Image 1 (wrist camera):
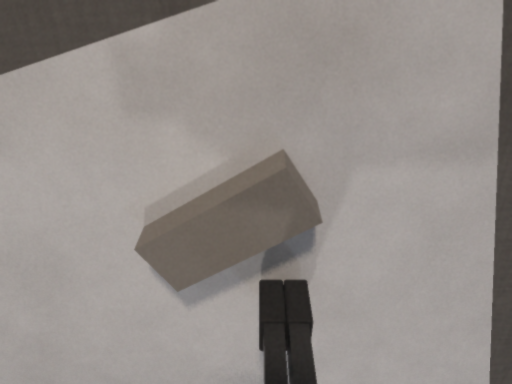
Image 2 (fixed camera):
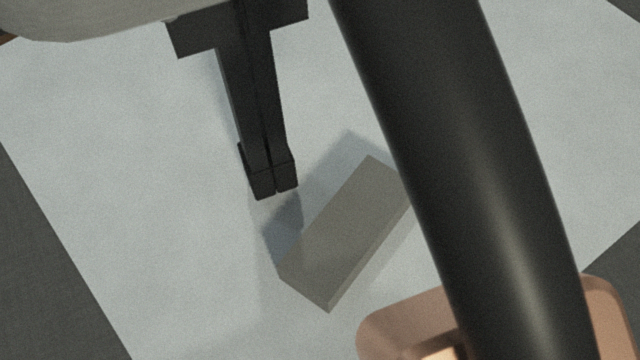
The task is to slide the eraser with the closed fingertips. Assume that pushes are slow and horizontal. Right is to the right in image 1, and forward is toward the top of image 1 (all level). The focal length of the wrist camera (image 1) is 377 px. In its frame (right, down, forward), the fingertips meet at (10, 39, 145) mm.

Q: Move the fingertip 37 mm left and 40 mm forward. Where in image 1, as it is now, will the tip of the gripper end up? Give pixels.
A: (173, 208)

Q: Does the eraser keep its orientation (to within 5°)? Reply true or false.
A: false
